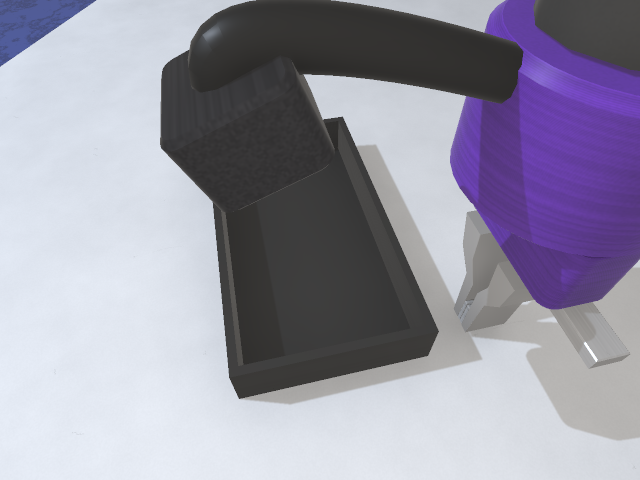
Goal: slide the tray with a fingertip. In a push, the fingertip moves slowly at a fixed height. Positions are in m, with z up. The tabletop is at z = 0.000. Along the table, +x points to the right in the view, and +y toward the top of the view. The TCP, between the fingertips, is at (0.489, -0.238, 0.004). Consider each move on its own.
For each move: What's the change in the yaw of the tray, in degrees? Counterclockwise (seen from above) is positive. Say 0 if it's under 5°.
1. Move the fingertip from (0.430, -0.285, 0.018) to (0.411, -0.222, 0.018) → 0
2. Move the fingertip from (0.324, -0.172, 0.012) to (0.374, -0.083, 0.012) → -21
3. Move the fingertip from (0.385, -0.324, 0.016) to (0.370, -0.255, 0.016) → -7
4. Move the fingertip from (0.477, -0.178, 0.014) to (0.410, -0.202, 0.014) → -11
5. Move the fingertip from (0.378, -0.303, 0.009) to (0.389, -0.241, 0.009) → 0
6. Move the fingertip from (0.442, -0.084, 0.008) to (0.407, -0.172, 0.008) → 17
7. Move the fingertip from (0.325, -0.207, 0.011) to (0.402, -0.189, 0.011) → 0
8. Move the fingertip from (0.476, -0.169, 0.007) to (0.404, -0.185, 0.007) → 0
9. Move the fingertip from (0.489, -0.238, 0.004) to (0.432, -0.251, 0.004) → -18
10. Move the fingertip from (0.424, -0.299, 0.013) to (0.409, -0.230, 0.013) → 0
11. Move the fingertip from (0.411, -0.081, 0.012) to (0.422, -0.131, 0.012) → -6
